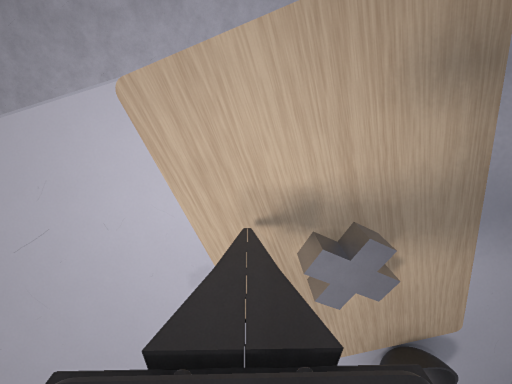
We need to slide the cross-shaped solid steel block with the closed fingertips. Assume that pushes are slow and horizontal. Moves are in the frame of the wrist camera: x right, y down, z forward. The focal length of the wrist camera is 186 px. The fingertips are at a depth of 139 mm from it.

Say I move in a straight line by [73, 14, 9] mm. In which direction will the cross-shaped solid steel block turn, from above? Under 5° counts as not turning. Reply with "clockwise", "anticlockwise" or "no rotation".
clockwise
